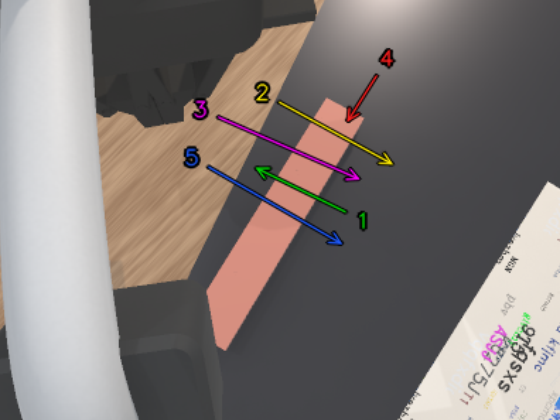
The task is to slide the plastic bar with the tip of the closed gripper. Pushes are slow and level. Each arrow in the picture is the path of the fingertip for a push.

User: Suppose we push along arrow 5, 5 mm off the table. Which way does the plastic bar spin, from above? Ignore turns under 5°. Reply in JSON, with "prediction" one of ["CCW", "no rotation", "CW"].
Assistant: {"prediction": "CW"}
